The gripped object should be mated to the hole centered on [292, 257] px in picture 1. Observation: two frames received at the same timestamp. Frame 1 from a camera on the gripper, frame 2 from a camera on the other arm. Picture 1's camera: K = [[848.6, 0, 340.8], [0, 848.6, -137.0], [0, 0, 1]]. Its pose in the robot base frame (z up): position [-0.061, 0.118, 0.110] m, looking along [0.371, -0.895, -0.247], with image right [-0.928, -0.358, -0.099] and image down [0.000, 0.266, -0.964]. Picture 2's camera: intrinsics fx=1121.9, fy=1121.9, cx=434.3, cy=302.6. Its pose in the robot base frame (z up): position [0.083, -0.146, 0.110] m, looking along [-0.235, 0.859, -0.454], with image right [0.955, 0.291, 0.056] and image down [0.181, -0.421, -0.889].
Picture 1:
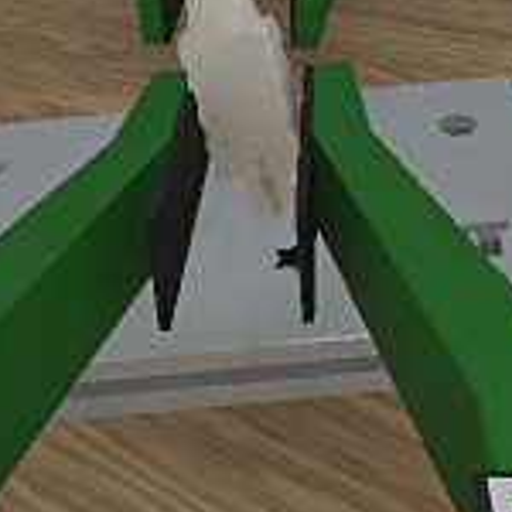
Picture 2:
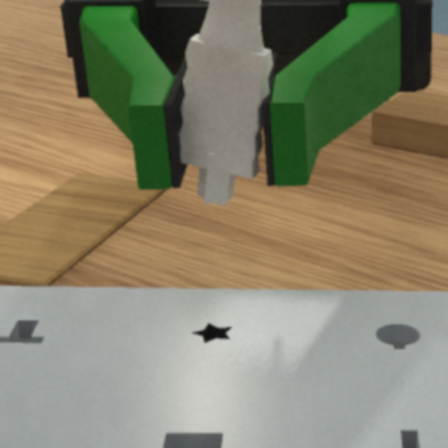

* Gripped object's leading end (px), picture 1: [275, 203]
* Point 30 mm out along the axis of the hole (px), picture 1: [271, 96]
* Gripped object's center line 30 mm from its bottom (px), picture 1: [222, 17]
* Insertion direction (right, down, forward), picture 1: [0.10, 0.96, 0.25]
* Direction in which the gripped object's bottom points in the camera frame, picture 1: [0.22, 0.95, 0.23]
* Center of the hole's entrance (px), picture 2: [213, 333]
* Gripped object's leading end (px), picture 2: [214, 199]
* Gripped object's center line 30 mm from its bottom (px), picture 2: [231, 35]
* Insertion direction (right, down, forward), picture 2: [-0.06, 0.89, 0.45]
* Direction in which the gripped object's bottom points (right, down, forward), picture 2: [-0.18, 0.88, 0.45]
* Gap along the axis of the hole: 20.1 mm
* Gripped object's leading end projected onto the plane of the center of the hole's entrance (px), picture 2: [218, 298]
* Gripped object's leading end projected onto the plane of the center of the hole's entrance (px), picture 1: [291, 318]
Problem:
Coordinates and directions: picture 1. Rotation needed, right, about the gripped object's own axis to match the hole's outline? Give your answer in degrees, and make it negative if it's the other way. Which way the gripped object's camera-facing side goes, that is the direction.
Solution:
+12
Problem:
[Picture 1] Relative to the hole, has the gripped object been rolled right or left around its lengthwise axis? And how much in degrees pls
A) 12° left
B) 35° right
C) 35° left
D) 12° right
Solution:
A
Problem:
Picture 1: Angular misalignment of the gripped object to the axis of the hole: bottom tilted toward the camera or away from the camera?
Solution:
Toward
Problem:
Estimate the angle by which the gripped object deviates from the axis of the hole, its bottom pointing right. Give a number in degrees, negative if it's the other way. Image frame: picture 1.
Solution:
+7
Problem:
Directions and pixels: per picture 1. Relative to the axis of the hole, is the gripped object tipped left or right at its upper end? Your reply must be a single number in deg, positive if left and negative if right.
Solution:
+7
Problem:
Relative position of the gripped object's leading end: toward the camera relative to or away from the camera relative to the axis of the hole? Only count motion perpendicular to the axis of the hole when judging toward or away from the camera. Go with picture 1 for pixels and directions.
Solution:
Toward
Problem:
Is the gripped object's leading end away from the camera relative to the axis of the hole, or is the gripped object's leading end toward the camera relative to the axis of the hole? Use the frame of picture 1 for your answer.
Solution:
Toward
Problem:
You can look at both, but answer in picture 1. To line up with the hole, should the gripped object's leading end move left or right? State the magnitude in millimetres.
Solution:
Right, 1.6 mm
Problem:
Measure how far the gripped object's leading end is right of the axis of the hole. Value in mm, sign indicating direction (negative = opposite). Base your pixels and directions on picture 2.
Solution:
+1.1
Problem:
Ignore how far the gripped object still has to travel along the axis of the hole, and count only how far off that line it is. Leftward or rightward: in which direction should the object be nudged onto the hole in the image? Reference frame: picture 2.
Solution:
Leftward
